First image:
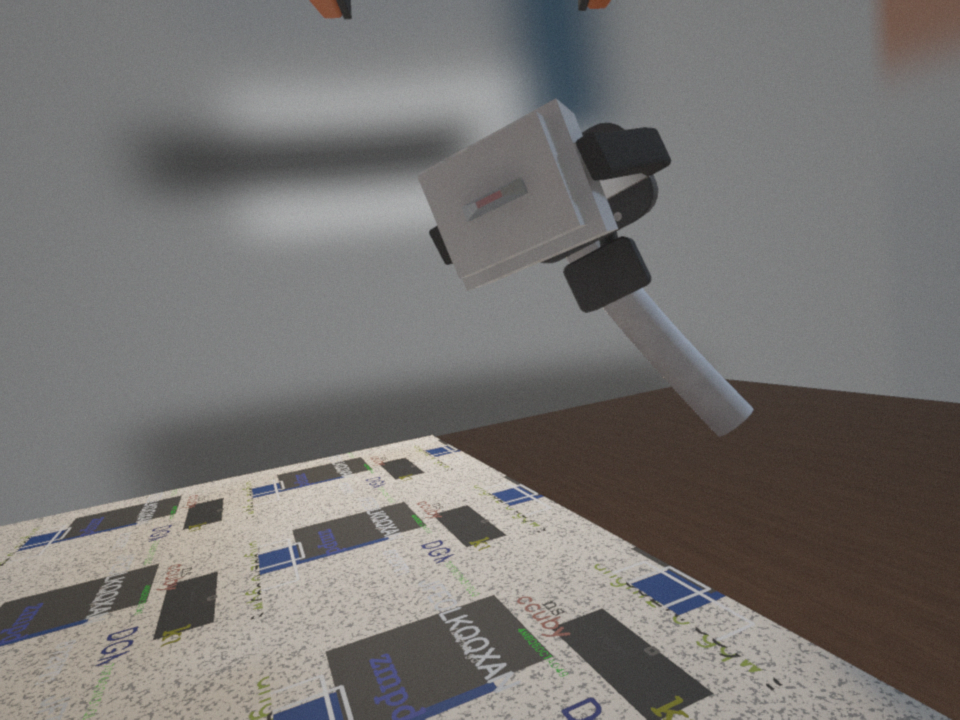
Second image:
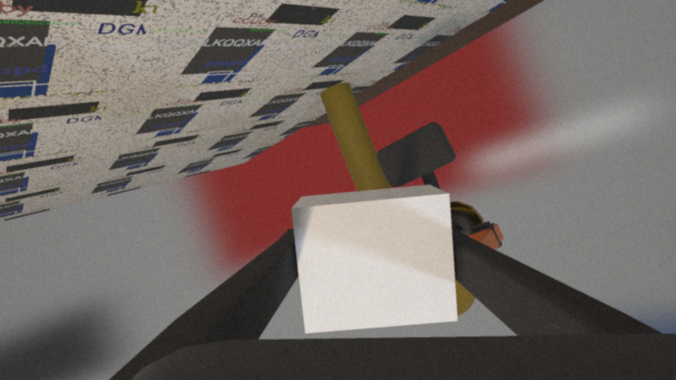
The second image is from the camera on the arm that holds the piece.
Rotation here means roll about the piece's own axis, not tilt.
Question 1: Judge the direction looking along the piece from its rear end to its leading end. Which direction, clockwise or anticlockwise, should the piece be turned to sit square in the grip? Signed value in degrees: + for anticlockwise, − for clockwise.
-5
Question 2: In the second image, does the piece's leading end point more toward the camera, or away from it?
away
